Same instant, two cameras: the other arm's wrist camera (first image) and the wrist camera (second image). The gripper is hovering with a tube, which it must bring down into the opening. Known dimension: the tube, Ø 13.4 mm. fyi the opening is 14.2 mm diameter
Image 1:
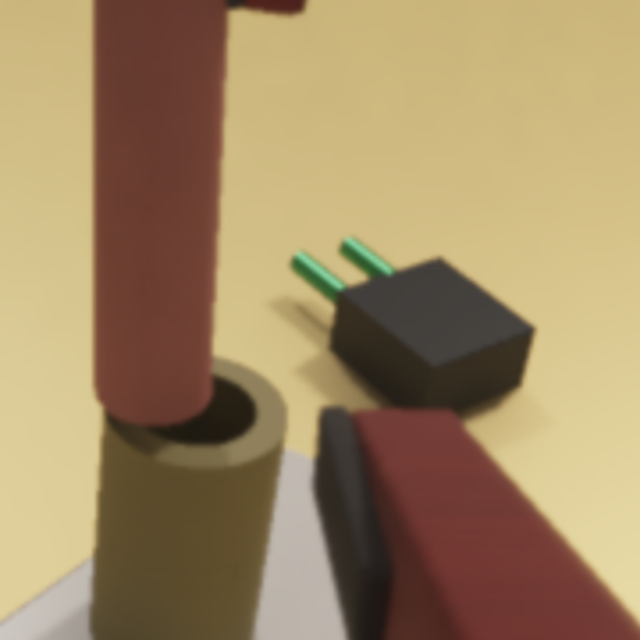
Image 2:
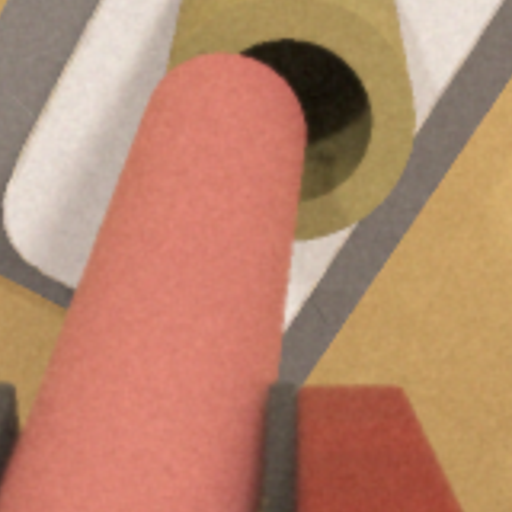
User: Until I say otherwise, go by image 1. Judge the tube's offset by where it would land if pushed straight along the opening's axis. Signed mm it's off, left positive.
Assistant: 5 mm
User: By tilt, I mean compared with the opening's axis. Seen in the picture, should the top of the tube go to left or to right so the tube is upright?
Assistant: right
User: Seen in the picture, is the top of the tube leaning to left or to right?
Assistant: left
